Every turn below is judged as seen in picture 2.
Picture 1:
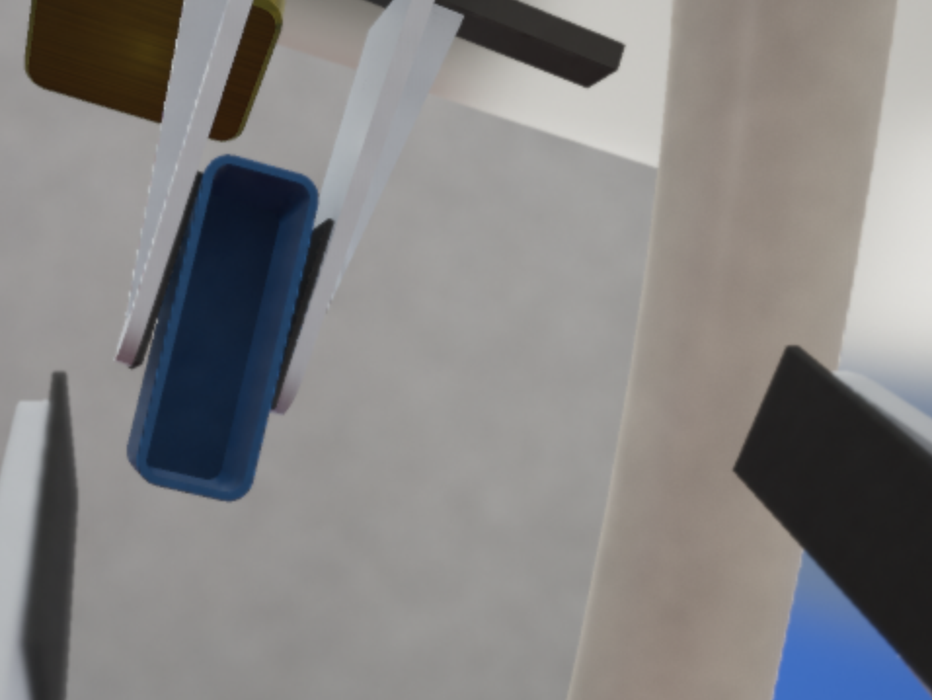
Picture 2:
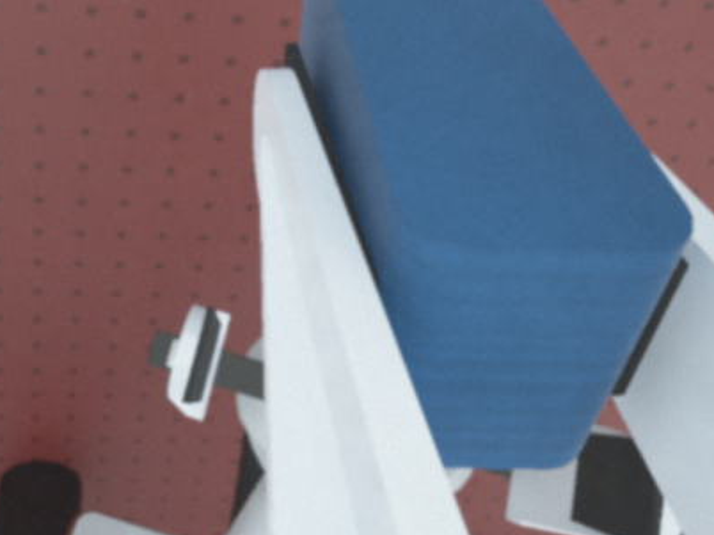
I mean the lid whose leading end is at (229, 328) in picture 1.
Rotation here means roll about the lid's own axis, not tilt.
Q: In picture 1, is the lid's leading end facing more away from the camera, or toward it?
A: toward
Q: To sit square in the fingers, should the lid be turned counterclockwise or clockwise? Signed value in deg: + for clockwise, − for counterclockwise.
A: -4
